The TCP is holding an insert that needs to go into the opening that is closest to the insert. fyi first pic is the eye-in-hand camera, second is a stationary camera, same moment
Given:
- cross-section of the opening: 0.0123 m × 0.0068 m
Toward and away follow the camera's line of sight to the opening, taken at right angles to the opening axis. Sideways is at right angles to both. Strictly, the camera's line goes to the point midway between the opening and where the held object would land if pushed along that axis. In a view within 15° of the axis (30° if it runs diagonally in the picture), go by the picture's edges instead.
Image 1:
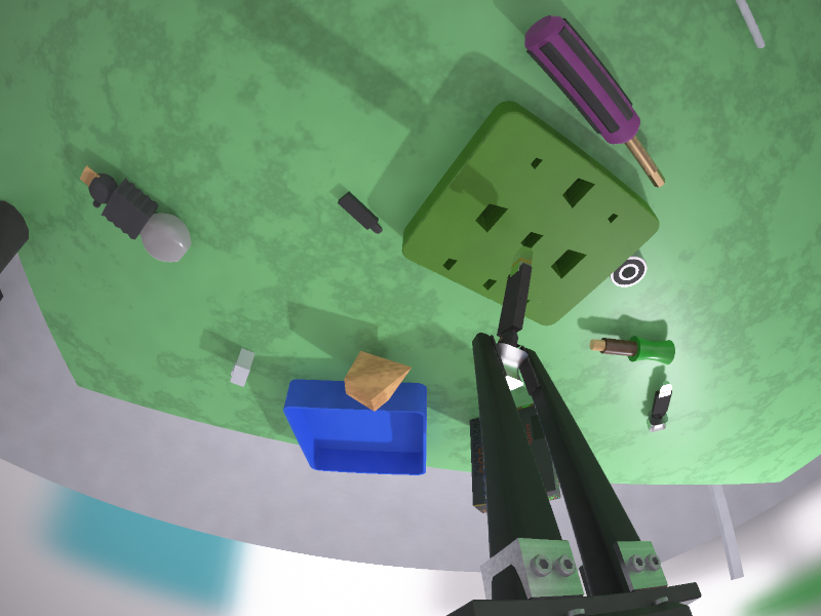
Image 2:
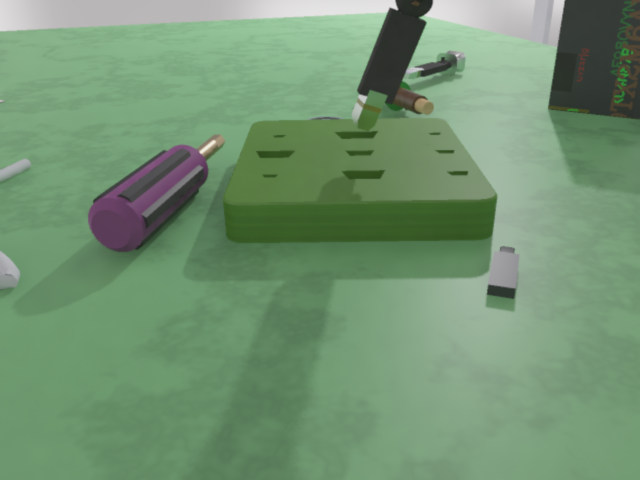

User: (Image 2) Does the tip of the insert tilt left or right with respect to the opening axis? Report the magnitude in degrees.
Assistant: left, 21°

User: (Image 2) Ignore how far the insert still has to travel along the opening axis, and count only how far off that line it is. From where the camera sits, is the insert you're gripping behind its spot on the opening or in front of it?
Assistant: In front
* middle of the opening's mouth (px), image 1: [530, 240]
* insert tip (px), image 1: [523, 249]
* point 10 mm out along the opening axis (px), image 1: [534, 252]
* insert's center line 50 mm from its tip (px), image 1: [507, 341]
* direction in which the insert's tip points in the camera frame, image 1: [0.26, -0.85, 0.46]
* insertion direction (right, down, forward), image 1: [0.04, -0.71, 0.70]
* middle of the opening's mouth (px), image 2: [360, 152]
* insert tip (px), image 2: [361, 128]
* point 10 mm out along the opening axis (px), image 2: [360, 129]
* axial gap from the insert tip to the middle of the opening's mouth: 12.8 mm
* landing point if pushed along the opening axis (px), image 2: [361, 158]
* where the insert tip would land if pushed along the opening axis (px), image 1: [519, 234]
